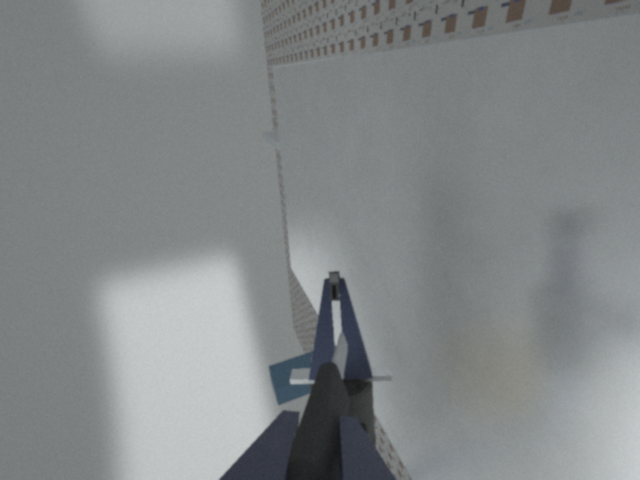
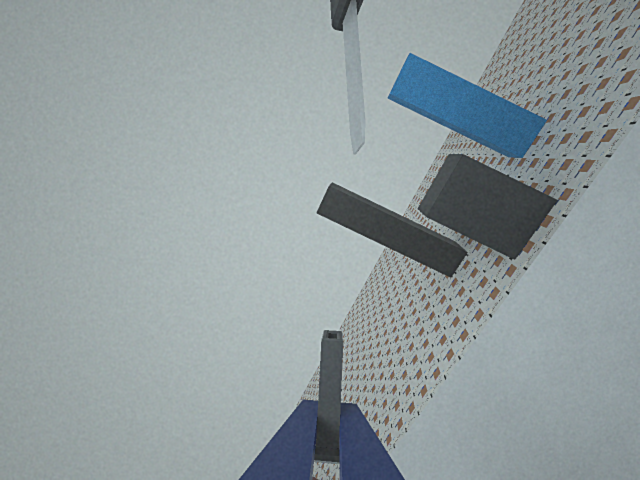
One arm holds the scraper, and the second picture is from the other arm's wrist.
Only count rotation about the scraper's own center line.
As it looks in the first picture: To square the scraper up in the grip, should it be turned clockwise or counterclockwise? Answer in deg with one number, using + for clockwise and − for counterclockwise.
25

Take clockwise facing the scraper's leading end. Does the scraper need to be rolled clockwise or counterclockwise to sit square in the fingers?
counterclockwise

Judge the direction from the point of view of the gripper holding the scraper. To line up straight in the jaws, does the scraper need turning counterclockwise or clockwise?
clockwise

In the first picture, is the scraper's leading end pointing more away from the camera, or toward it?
away

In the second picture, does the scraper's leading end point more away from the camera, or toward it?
toward
